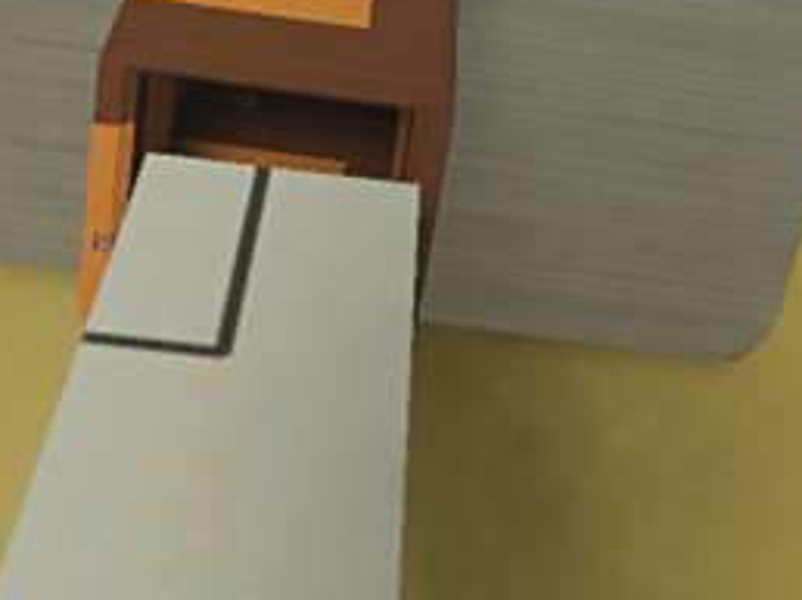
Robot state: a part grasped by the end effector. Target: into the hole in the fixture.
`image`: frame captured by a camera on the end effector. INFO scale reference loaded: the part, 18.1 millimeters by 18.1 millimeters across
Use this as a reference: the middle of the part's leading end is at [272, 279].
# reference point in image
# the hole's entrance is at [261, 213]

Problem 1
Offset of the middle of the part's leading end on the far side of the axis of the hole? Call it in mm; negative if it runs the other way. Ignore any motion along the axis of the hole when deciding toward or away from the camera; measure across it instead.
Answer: -1.0
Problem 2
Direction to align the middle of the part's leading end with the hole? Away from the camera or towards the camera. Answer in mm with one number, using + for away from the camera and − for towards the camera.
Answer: 1.0
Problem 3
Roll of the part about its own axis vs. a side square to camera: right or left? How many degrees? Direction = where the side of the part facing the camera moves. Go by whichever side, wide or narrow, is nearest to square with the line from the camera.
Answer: 4 deg left
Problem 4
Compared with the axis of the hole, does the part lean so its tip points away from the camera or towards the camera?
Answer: away
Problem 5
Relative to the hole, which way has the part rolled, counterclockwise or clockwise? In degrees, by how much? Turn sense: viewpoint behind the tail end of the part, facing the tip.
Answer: 1 deg counterclockwise
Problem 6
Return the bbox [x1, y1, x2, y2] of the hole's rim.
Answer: [116, 78, 415, 339]
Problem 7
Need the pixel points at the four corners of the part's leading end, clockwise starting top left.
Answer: [155, 156], [411, 186], [382, 395], [139, 367]
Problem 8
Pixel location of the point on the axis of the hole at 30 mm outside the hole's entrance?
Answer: [195, 532]
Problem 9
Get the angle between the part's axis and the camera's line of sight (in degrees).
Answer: 36
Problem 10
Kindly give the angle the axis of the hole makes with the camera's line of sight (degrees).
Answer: 37
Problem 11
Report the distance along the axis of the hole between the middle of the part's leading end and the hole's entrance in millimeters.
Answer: 8.4 mm
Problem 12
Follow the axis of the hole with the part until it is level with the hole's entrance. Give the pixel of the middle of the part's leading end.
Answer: [285, 206]
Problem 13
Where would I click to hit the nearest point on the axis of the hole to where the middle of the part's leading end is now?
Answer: [246, 286]
